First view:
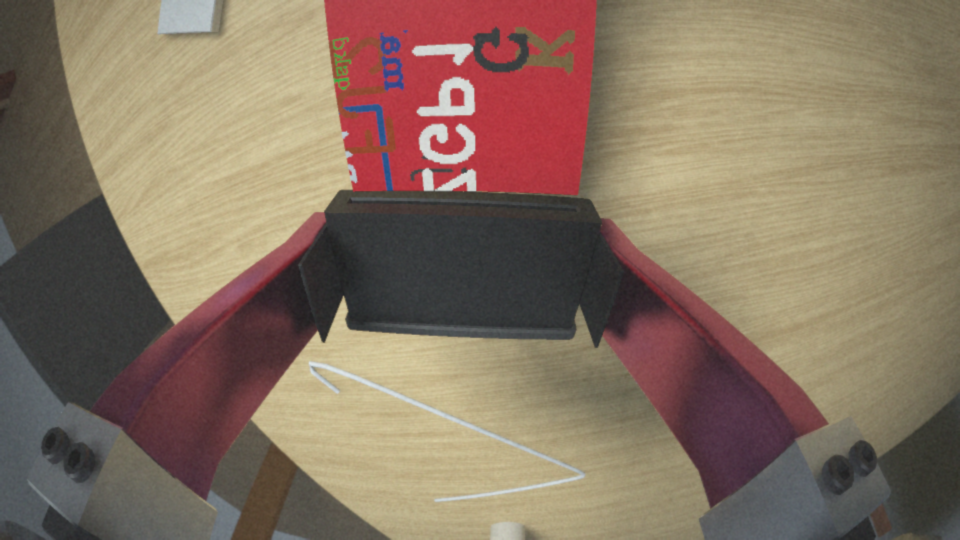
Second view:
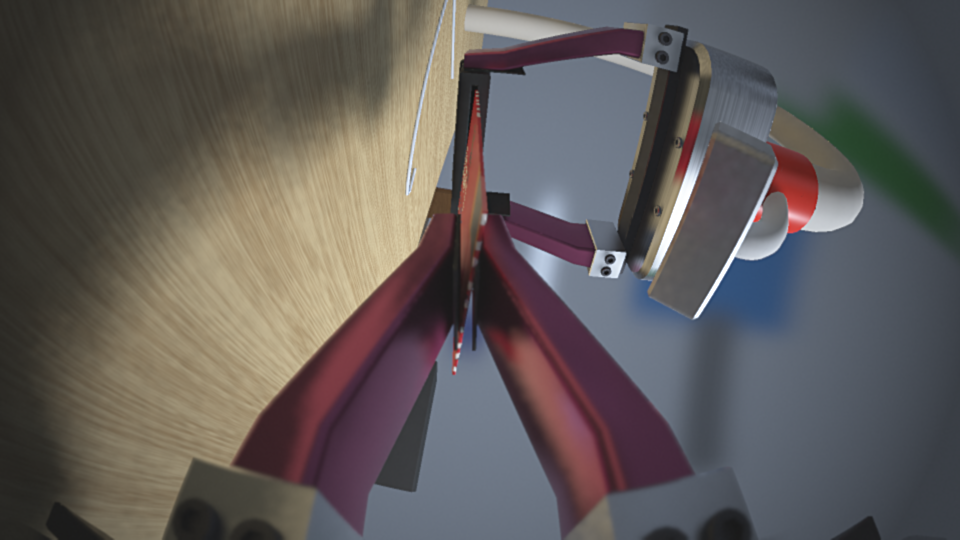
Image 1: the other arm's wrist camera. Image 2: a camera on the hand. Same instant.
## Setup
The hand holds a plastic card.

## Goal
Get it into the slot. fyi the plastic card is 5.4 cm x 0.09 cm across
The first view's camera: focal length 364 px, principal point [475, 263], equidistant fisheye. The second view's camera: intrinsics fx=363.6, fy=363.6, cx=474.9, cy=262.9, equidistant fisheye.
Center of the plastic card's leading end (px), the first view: [461, 190]
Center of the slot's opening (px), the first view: [462, 202]
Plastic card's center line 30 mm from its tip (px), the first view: [457, 60]
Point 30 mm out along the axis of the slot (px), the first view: [465, 74]
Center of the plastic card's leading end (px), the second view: [467, 152]
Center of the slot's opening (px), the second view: [468, 149]
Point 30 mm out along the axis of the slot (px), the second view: [467, 179]
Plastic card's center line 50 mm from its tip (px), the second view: [466, 220]
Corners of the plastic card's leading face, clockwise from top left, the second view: [475, 93], [477, 93], [460, 204], [458, 204]
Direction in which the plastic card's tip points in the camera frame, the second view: [-0.01, -0.66, 0.75]
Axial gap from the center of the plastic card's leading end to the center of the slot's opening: 2.9 mm
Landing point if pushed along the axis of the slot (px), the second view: [467, 150]
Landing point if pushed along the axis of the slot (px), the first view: [461, 201]
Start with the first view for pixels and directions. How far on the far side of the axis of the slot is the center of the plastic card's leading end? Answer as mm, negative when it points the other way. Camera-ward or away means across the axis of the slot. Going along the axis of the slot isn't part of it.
0.5
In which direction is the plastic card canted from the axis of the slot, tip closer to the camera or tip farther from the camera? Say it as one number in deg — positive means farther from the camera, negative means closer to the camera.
1
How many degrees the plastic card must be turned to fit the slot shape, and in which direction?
3° counterclockwise
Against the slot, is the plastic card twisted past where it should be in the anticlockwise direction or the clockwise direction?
clockwise
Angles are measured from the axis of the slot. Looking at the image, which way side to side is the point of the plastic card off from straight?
Right
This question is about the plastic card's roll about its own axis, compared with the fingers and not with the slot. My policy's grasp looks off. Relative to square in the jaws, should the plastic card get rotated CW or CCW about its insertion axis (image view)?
CCW
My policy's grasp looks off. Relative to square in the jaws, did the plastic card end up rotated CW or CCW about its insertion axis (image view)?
CW
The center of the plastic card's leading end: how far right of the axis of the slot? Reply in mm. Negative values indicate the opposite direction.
-0.2
